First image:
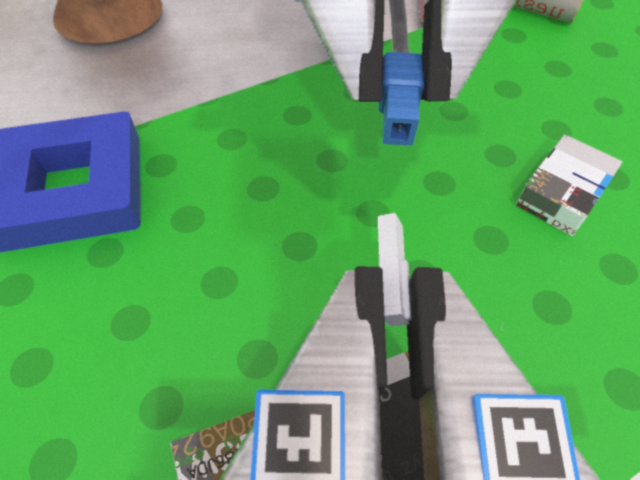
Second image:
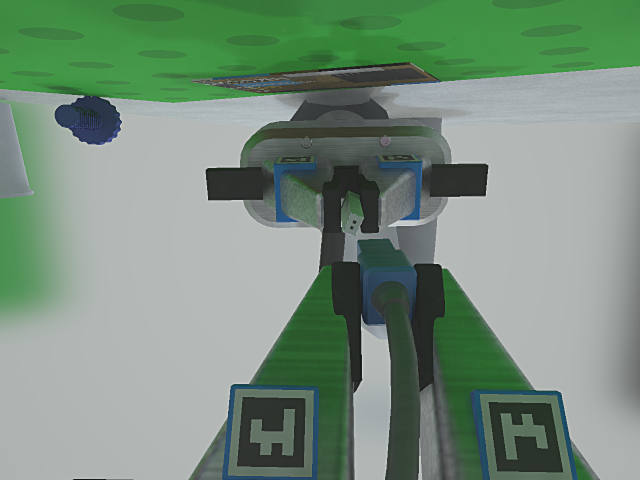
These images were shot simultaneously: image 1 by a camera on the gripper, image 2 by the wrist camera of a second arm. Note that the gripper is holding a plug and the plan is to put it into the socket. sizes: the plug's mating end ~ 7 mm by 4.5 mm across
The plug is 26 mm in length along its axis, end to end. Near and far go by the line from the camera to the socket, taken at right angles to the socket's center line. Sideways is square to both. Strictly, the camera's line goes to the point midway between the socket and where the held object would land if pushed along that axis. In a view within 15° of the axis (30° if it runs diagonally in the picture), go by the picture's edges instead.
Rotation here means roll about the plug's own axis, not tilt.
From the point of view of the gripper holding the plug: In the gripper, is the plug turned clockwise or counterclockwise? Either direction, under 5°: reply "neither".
counterclockwise

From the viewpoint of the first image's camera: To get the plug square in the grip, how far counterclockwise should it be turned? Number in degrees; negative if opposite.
-23

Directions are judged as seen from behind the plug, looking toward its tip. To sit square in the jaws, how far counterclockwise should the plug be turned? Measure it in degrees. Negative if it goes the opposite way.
-23
